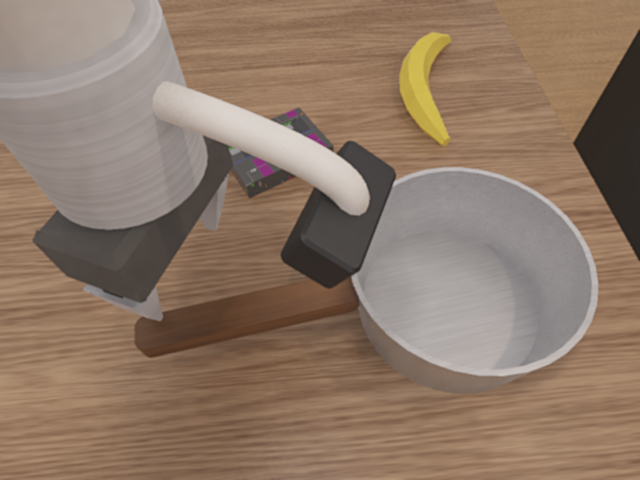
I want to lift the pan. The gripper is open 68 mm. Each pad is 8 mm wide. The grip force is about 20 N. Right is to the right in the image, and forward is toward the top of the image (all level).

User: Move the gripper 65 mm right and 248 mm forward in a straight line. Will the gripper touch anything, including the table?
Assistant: No.
